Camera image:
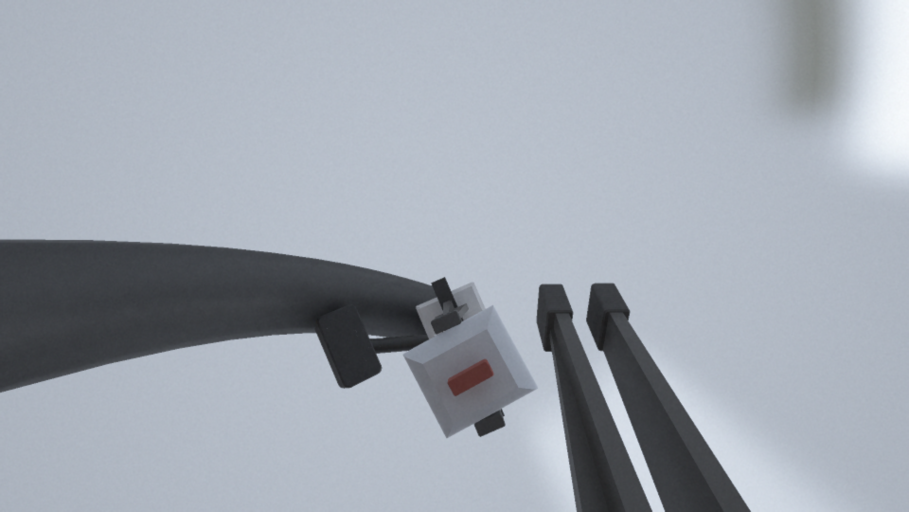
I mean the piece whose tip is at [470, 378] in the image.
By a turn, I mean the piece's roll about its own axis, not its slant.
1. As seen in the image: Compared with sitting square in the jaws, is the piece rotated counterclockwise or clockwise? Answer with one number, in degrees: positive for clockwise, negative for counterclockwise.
-5

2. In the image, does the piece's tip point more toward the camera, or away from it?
toward

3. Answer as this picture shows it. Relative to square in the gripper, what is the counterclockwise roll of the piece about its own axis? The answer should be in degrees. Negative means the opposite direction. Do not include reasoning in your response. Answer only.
5

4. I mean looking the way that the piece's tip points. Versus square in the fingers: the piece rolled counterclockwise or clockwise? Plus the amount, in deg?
clockwise, 5°
